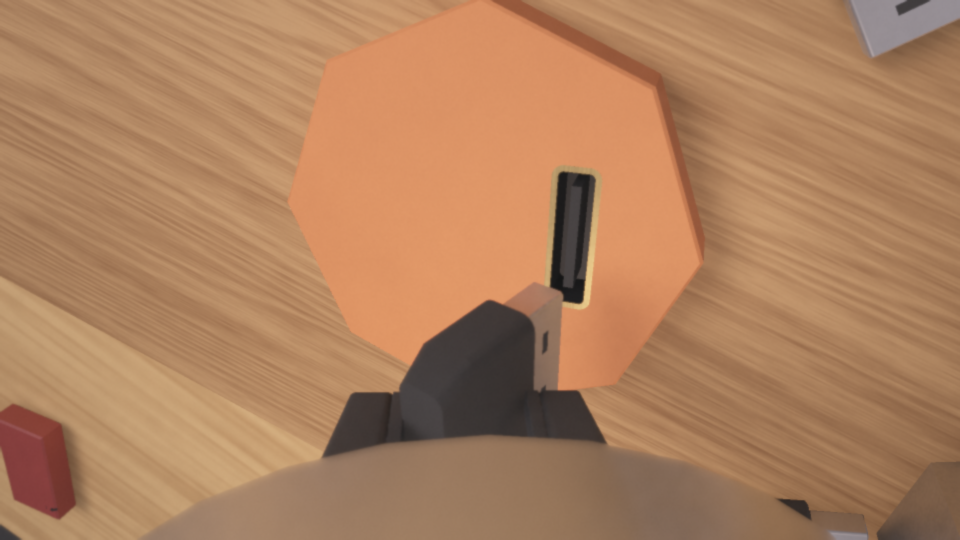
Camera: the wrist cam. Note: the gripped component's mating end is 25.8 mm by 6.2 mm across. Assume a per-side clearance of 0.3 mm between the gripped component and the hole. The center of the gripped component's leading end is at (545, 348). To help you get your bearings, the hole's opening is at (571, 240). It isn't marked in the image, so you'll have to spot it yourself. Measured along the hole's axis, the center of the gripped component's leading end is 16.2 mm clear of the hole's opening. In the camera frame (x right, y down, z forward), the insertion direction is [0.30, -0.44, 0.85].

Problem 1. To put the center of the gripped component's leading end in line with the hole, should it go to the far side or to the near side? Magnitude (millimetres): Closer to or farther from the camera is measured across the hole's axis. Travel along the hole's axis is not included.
Near side, 13.3 mm
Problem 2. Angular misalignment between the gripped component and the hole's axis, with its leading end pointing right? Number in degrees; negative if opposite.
19
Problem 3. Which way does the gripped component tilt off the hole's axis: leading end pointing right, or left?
Right
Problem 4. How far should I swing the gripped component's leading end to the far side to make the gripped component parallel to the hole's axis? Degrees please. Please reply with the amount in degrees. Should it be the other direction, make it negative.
10
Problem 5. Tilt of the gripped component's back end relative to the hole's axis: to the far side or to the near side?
Far side
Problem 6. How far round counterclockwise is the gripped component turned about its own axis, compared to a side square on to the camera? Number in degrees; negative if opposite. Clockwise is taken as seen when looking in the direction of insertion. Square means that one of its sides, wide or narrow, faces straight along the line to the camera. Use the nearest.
36
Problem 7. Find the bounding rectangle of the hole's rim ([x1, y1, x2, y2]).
[548, 170, 596, 305]
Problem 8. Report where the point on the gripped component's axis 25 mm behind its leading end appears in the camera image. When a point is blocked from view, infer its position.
(451, 428)
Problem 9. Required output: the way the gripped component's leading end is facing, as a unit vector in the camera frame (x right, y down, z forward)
[0.63, -0.40, 0.67]
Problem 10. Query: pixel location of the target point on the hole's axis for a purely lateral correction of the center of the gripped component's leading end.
(552, 279)
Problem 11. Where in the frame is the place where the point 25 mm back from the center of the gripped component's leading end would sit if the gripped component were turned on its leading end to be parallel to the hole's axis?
(506, 442)
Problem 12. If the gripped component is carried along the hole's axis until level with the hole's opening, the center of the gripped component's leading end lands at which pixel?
(564, 304)
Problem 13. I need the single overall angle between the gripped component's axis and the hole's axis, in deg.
21 degrees
